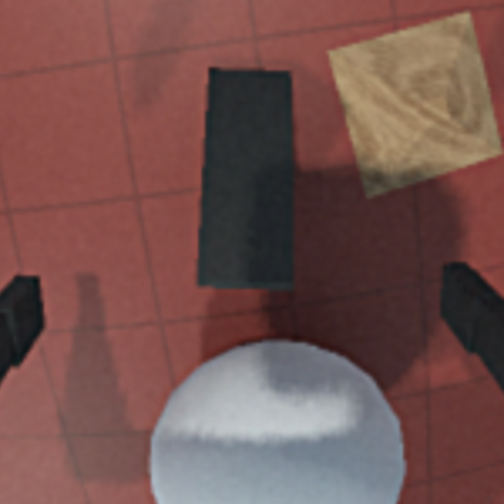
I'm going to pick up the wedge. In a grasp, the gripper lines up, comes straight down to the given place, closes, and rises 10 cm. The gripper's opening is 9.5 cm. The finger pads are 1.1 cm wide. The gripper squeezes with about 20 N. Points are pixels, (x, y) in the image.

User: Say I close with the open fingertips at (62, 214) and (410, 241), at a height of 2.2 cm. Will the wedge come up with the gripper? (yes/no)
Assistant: yes
